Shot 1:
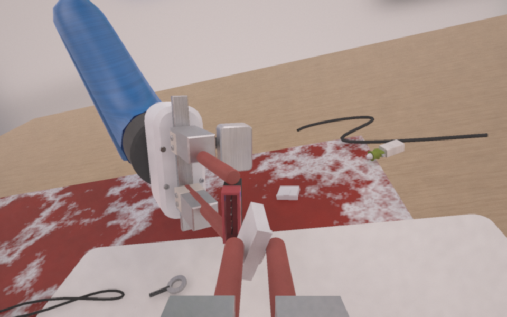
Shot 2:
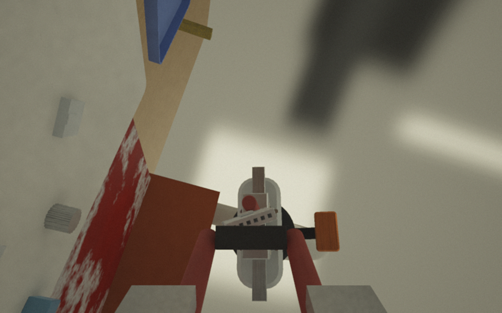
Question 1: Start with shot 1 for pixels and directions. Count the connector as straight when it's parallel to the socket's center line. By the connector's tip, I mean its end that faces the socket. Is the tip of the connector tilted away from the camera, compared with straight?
No
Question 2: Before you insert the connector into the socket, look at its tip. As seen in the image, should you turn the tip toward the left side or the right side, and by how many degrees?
The right side, 8.8 degrees
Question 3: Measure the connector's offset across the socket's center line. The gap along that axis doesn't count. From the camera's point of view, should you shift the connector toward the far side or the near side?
The far side
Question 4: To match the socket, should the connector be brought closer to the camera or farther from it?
Farther
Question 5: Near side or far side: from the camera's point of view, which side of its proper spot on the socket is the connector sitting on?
Near side
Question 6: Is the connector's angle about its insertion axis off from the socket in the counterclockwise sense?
No.
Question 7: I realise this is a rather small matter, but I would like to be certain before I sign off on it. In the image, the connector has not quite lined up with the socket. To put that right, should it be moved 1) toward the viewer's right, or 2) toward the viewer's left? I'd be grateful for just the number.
2
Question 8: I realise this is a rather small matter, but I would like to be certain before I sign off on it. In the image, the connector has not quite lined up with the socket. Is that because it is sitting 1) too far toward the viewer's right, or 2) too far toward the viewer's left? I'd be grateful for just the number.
1
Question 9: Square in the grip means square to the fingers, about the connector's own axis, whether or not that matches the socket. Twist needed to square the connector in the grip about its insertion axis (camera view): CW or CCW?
CCW
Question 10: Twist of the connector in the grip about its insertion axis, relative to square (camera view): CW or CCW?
CW
